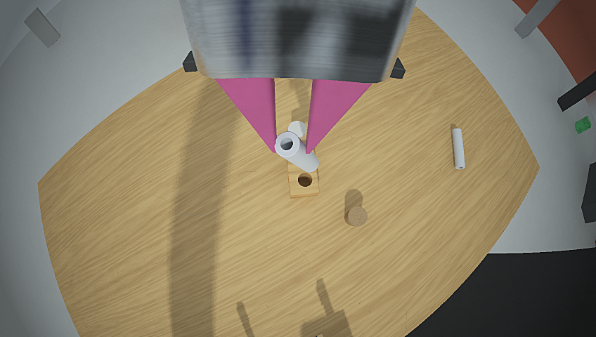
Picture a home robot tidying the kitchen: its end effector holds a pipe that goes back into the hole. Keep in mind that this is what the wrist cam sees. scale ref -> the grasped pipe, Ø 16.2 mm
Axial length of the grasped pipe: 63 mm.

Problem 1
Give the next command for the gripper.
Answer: Tilt the pipe's rear end 17.6° right and 6.3° toward the top of the picture, pivoting on its lower end. Shift the pipe 1 mm right and 1 mm toward the top of the picture. Then guide it straight in.
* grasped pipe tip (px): (309, 163)
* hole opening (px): (305, 179)
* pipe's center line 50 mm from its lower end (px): (292, 149)
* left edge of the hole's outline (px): (297, 179)
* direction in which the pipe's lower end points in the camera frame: [0.27, 0.16, 0.95]
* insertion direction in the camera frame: [-0.04, 0.28, 0.96]
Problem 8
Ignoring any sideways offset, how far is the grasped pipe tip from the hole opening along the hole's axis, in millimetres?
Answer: Hard to tell from nearly end-on: probably 46 to 73 mm. A look from the side would settle it.
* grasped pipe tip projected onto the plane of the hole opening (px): (304, 180)
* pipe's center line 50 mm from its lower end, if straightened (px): (316, 140)
